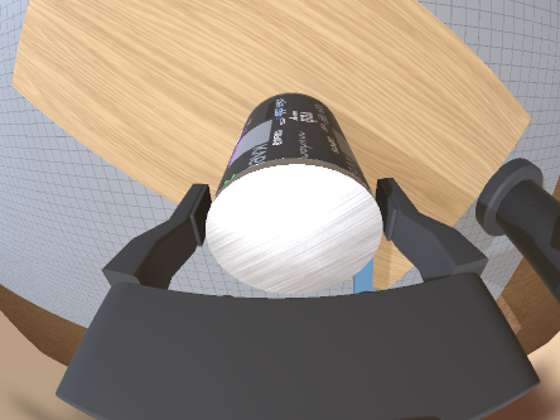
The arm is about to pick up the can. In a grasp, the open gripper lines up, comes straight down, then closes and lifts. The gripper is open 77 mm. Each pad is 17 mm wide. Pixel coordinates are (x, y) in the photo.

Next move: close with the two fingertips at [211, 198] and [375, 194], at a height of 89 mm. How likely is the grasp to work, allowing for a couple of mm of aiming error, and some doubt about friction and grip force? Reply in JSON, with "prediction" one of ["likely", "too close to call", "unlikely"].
{"prediction": "too close to call"}
